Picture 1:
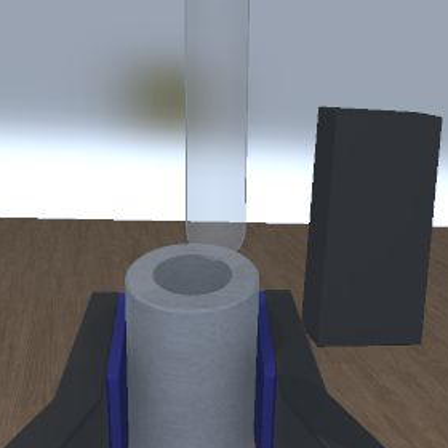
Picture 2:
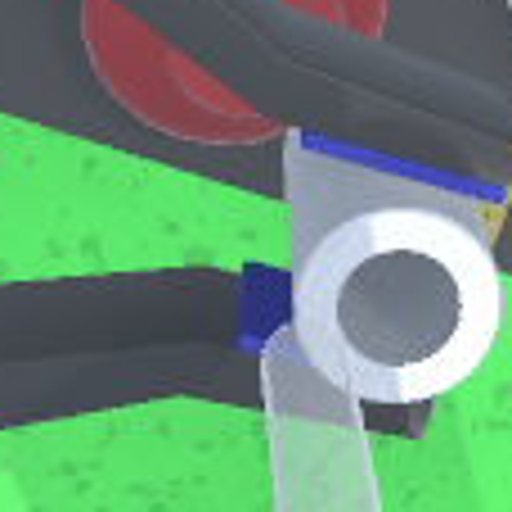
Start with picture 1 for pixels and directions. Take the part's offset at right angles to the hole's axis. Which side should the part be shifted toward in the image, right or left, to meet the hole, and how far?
Left, 3.3 mm
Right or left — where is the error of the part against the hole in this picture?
Right
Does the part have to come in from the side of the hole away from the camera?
No
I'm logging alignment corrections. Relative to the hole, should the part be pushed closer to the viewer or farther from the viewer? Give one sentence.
It should be pushed farther from the viewer.
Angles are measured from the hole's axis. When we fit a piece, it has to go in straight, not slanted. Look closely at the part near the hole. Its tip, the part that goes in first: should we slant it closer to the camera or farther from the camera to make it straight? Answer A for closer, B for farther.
B
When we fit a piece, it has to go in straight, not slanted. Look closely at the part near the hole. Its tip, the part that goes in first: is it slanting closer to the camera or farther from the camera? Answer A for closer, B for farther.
A
